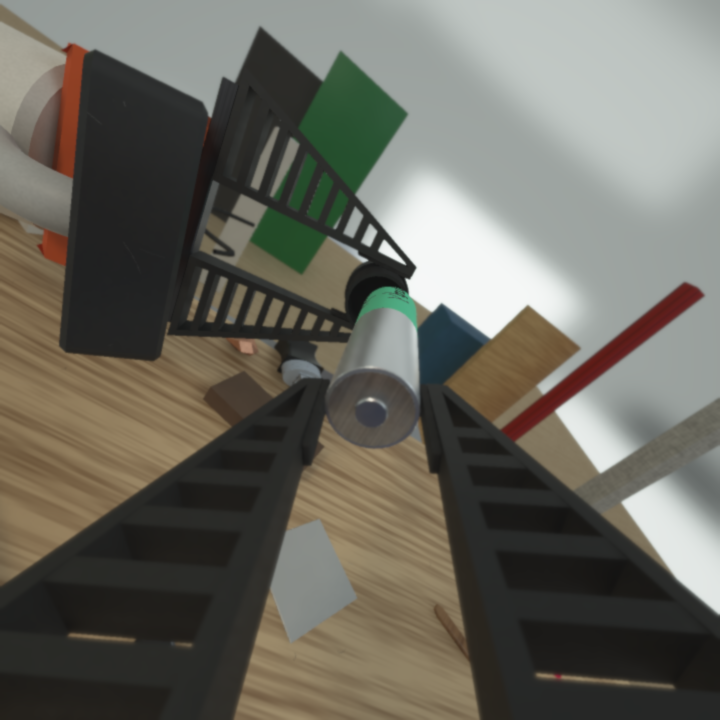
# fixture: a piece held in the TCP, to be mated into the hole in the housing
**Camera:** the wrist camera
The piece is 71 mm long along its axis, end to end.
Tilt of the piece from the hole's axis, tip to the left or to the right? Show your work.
Tip at (389, 313)
50 mm back along its center line: (378, 369)
If it were straight, that would be at (395, 362)
The difference has a component of 16.4 px to the left
At about 3.79 px/mm, that's 16.4 / 3.79 = 4.3 mm
Its tail end leans asin(4.3 / 50) = 5° that way, so its tip points to the right
=> Right
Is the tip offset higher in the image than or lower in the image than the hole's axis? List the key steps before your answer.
Tip at (389, 313), hole at (377, 305)
Gap along the axis ≈ 5.2 mm
Pushed straight in, it lands at (388, 309)
Its miss has a component of 3.9 px toward the bottom of the picture
Scale that way ≈ 2.43 px/mm
Offset = 3.9 / 2.43 = 1.6 mm
=> Lower
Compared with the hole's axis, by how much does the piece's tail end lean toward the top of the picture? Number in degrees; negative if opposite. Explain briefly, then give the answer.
Tip at (389, 313)
50 mm back along its center line: (378, 369)
If it were straight, that would be at (395, 362)
The difference has a component of 7.6 px toward the bottom of the picture
At about 3.47 px/mm, that's 7.6 / 3.47 = 2.2 mm
Its tail end leans asin(2.2 / 50) = 3° that way, so its tip points toward the top of the picture
=> -3
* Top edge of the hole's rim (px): (377, 276)
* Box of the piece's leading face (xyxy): [362, 286, 415, 338]
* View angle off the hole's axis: 14°
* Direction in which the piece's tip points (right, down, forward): [0.13, -0.42, 0.90]
